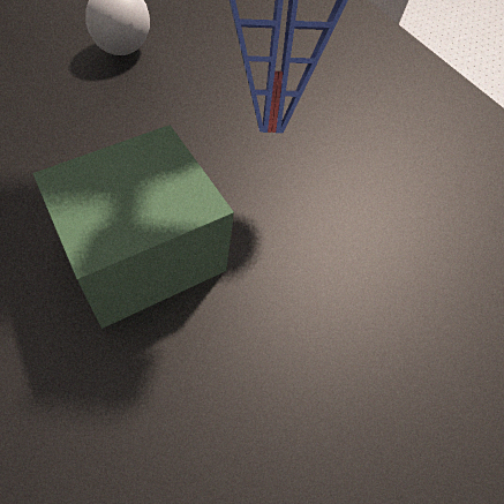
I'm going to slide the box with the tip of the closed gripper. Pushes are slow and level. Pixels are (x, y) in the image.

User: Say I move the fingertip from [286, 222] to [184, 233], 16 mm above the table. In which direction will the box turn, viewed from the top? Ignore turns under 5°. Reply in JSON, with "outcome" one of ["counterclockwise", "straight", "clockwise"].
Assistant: {"outcome": "straight"}
